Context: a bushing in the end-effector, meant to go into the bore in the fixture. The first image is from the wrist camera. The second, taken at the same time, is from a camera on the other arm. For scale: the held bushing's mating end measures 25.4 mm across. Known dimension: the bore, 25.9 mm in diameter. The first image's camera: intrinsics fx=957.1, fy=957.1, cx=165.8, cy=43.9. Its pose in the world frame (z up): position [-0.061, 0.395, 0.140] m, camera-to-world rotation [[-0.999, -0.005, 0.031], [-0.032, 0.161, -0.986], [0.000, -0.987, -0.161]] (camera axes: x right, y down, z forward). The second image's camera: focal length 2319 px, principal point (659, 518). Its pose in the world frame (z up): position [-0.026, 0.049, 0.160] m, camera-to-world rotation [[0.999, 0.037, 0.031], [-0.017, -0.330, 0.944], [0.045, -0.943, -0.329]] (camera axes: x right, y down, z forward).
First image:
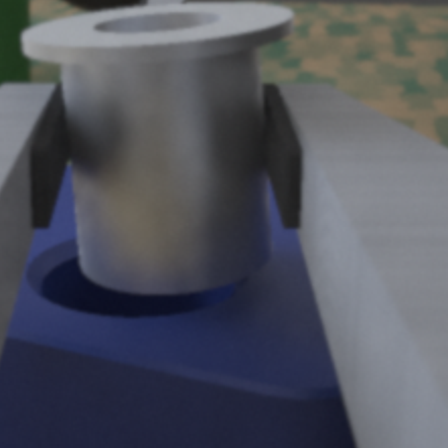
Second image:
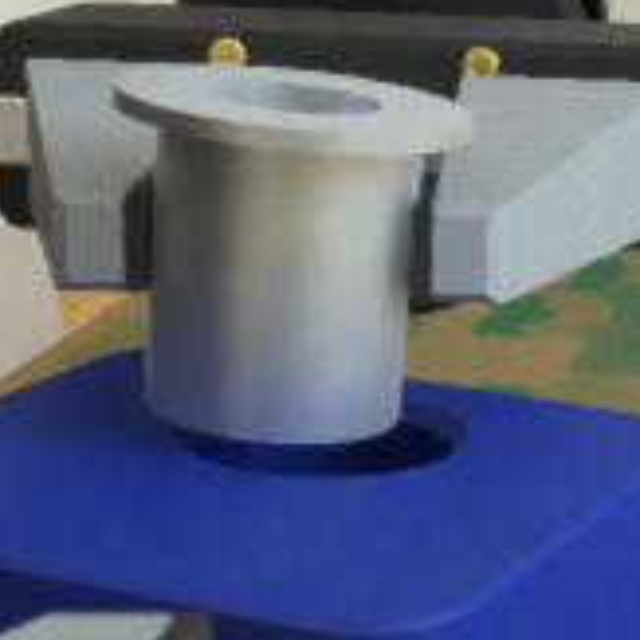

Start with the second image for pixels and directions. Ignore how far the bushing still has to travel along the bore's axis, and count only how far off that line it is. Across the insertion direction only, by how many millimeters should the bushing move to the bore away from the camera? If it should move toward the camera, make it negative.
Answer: -1.2 mm
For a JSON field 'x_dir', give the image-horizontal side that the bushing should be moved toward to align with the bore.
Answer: right
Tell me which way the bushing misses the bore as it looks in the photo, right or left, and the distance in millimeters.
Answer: Left, 5.0 millimeters
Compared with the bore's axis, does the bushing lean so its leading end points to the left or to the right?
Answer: Left
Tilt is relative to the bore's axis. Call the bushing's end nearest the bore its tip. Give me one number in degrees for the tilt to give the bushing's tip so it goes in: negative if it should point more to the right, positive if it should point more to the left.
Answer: -5°
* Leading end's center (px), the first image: (176, 253)
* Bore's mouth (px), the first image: (138, 268)
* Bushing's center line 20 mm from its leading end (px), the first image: (164, 106)
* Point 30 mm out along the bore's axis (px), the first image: (136, 47)
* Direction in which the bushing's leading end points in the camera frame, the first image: [0.08, 0.98, 0.16]
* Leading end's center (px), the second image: (272, 404)
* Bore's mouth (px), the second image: (323, 431)
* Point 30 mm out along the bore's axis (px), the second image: (322, 135)
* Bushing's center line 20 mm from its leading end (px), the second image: (286, 209)
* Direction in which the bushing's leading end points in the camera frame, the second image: [-0.12, 0.94, 0.32]
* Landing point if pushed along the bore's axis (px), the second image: (272, 427)
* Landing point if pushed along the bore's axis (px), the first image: (176, 270)
